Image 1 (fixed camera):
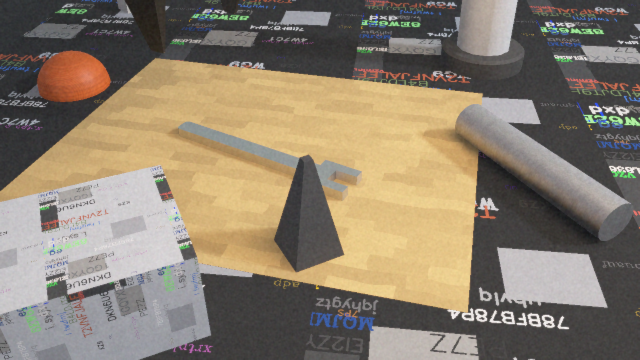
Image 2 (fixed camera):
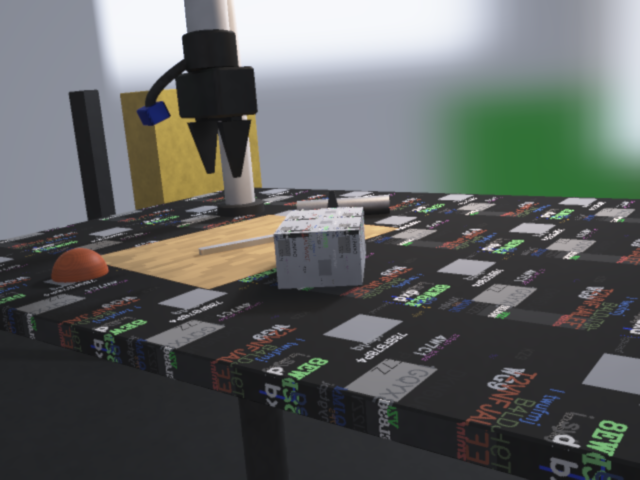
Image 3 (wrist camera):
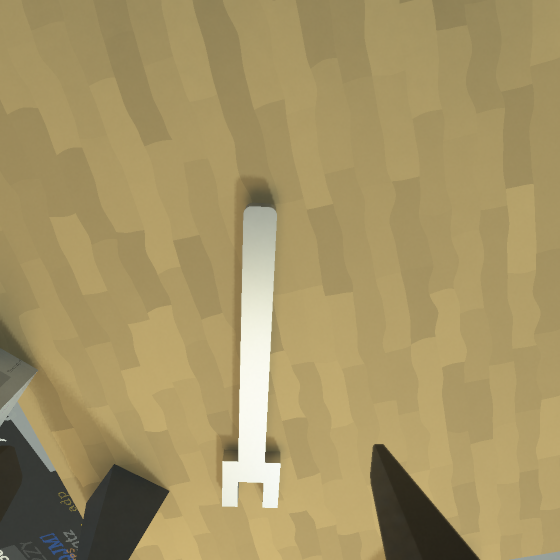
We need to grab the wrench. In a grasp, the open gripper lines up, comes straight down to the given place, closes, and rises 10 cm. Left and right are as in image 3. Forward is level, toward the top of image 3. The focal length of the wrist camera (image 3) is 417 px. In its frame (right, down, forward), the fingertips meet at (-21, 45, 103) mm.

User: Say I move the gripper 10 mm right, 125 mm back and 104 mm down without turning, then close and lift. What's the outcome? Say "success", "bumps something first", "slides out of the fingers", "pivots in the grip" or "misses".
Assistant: success
